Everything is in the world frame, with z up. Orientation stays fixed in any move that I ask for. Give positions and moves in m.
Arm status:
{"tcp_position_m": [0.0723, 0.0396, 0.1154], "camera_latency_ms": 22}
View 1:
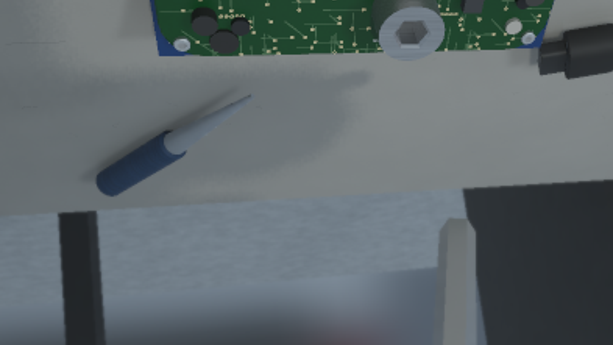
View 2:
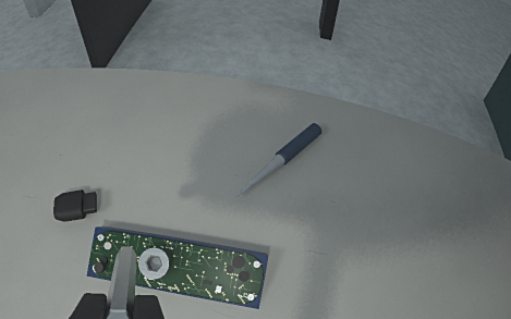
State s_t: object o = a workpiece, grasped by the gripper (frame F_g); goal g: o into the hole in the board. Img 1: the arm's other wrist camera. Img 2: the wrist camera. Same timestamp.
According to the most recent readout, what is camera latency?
22 ms
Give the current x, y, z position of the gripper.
[0.0723, 0.0396, 0.1154]
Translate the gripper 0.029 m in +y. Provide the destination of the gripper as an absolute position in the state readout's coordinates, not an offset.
[0.0723, 0.0686, 0.1154]
